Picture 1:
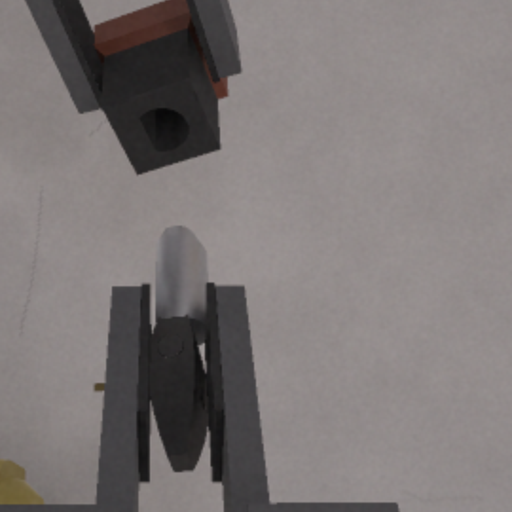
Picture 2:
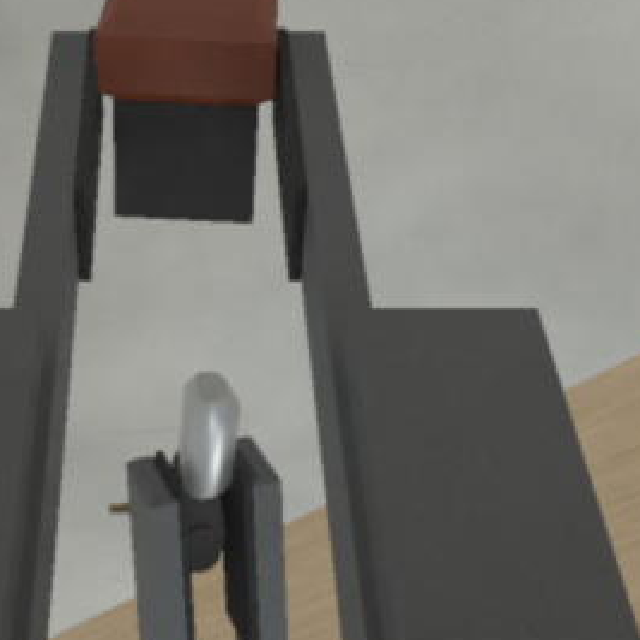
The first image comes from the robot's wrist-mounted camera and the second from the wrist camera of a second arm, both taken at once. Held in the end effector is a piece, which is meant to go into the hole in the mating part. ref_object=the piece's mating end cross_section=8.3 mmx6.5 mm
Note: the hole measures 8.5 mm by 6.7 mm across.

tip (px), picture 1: (177, 236)
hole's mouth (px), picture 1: (162, 130)
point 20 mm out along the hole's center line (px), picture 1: (162, 214)
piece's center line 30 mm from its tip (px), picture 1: (179, 426)
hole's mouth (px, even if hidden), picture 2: (188, 185)
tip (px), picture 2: (208, 386)
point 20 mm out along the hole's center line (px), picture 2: (186, 329)
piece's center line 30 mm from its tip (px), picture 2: (192, 535)
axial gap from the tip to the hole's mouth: 27 mm
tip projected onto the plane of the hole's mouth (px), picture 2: (213, 193)
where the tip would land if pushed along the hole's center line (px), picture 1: (175, 118)
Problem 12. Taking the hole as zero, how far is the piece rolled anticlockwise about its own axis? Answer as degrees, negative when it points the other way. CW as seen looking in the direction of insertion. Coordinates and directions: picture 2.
-10.1
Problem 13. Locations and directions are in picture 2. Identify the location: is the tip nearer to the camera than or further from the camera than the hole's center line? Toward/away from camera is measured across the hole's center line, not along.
nearer
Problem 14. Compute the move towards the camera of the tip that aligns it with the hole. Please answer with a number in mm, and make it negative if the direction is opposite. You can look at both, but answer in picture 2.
-2
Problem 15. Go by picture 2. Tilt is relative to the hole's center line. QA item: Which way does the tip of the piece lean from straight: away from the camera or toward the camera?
The tip leans 9.0° toward the camera.
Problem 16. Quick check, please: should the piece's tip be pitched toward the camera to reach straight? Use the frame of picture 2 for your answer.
No
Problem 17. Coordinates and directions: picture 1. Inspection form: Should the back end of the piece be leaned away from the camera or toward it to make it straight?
The back end should be leaned 9.5° toward the camera.
